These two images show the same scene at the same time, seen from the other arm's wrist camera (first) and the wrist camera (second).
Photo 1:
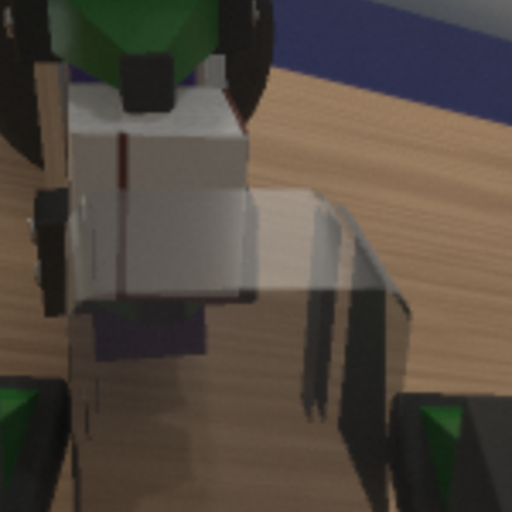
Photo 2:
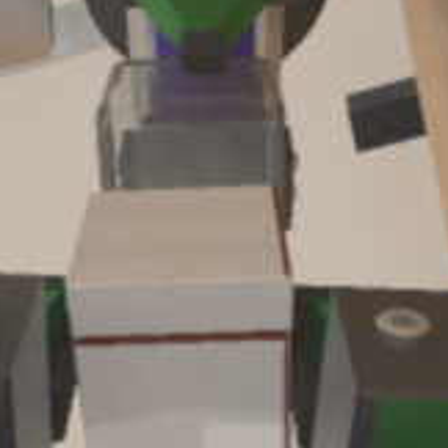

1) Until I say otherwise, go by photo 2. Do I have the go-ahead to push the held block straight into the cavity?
No. Move the held block 2.8 mm away from the viewer. Then slide it straight in.

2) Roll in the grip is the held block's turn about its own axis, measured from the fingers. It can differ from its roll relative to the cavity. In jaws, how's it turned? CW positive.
-4.8°

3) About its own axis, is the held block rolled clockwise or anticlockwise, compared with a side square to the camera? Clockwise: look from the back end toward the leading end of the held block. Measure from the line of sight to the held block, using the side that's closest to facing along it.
anticlockwise
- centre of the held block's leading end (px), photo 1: (158, 220)
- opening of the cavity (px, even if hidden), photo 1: (202, 306)
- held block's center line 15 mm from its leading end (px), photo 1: (150, 185)
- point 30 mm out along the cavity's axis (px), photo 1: (178, 216)
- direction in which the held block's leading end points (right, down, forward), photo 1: [0.13, 0.52, -0.85]
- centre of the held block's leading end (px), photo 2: (188, 271)
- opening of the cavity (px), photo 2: (191, 206)
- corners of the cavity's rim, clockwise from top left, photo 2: (108, 132), (271, 129), (268, 275), (118, 277)
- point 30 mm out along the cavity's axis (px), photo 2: (187, 296)
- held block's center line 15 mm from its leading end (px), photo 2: (185, 329)
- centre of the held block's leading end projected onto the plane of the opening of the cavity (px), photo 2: (191, 189)
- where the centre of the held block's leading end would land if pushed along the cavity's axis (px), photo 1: (176, 306)
